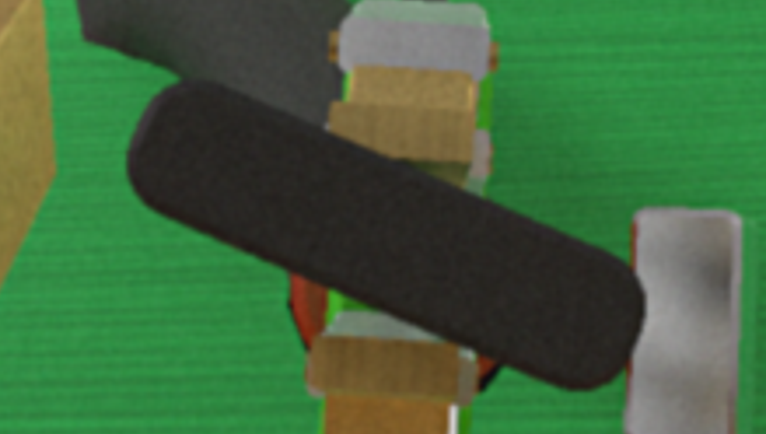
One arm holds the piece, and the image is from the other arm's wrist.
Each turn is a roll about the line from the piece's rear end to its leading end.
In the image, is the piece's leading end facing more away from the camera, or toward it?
Toward
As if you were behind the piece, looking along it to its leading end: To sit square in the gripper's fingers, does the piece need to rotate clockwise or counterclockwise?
Clockwise
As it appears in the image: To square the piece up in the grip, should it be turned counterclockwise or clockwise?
Counterclockwise
